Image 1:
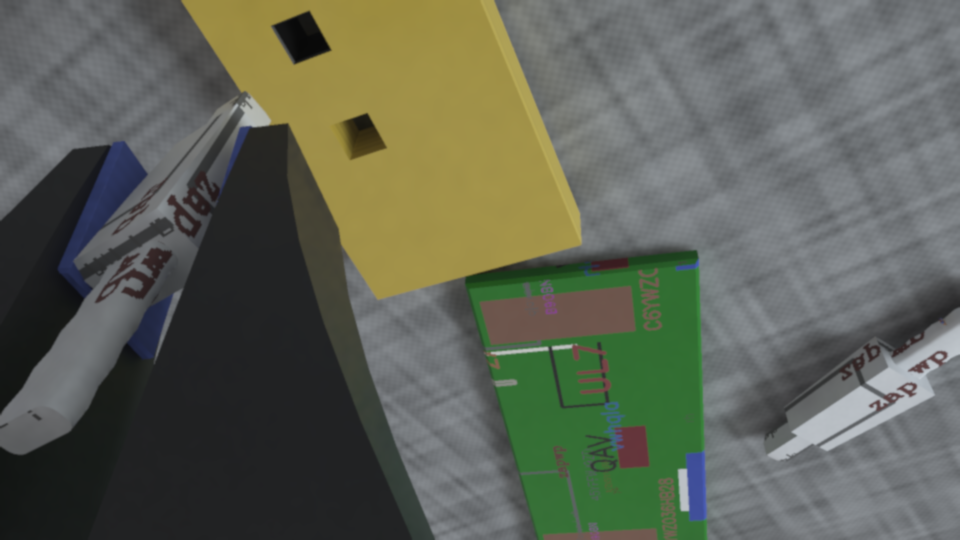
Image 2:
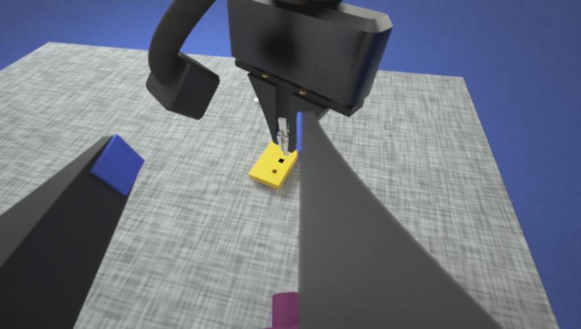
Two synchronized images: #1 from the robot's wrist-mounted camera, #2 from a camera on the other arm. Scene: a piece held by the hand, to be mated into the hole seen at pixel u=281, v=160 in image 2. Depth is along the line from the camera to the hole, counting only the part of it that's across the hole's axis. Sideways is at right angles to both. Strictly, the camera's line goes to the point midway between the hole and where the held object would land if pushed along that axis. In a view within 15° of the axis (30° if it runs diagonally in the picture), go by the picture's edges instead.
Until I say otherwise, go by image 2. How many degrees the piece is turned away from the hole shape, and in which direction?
11° counterclockwise

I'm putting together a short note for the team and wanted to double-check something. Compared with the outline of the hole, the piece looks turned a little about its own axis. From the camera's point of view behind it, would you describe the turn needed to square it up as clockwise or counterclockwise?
Clockwise

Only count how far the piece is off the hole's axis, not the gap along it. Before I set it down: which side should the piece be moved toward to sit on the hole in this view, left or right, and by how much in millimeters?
Left, 5.9 millimeters

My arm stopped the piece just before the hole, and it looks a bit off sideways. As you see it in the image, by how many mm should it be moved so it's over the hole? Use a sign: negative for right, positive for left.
+5.9 mm

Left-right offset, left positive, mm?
-5.9 mm

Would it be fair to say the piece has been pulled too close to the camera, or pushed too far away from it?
pulled

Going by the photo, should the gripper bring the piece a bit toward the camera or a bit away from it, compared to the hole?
A bit away from the camera, 1.0 mm.

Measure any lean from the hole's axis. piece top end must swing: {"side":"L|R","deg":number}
{"side":"R","deg":2}

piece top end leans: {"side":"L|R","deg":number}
{"side":"L","deg":2}

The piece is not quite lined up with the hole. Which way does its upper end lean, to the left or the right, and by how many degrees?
To the left, 2°

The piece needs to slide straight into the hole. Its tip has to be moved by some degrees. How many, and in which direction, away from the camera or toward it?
3 degrees, toward the camera.

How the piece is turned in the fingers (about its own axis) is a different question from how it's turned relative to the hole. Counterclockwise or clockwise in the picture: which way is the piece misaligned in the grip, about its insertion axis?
counterclockwise

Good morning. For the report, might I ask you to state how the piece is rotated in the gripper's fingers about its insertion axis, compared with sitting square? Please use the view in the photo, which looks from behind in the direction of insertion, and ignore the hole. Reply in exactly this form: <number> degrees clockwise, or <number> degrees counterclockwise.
24 degrees counterclockwise

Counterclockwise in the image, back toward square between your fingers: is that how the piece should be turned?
No
